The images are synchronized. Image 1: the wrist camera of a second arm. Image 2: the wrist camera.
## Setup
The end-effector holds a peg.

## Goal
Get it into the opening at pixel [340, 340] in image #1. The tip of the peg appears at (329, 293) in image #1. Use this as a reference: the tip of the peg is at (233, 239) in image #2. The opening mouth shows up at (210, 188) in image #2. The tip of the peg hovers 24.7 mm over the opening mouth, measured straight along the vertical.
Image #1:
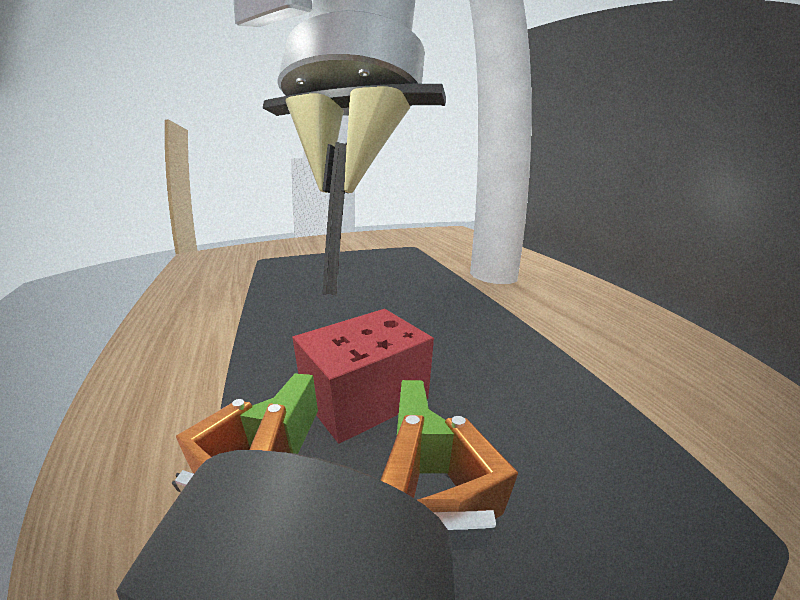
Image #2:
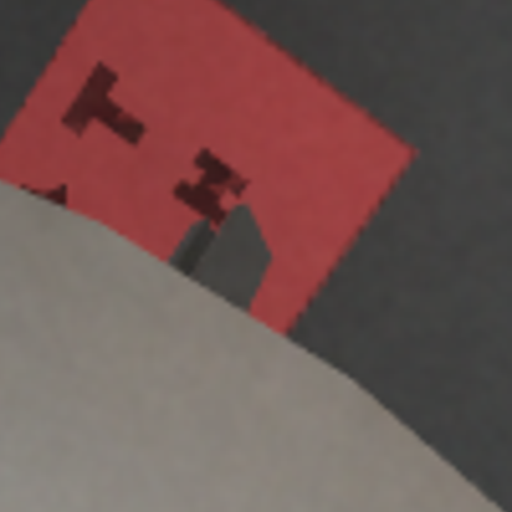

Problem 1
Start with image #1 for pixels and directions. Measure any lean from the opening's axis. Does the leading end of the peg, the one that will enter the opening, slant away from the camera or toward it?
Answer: toward
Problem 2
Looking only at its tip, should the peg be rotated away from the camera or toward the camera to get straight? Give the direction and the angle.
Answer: Away from the camera, 11.4°
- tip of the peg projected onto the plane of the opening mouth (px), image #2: (264, 226)
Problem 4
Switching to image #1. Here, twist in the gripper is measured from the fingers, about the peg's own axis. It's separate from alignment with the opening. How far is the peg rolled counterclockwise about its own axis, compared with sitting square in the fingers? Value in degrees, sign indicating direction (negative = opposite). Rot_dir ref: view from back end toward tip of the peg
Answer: 21.3
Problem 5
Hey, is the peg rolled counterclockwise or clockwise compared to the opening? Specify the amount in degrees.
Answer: clockwise, 31.8°
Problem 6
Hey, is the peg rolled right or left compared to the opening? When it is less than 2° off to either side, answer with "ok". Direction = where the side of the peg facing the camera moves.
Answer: left
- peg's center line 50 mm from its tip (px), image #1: (336, 199)
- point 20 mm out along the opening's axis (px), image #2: (178, 193)
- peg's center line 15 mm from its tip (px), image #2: (210, 281)
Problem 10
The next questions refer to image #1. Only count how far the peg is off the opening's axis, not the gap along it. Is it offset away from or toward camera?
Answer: Away
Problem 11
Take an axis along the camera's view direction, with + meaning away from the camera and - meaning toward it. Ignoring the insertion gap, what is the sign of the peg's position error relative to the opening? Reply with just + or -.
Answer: +
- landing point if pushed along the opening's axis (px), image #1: (332, 334)
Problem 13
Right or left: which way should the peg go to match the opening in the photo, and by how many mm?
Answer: Right, 4.1 mm
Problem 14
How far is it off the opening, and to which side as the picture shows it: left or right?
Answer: 4.1 mm to the left
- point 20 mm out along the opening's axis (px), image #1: (338, 307)
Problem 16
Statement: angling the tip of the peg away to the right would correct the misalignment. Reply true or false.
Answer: true
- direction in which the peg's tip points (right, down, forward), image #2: [0.00, -0.47, 0.88]
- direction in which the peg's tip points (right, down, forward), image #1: [-0.09, 0.98, 0.19]
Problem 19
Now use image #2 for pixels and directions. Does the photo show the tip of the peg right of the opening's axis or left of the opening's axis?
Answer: right
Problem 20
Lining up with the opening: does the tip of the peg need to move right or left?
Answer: left
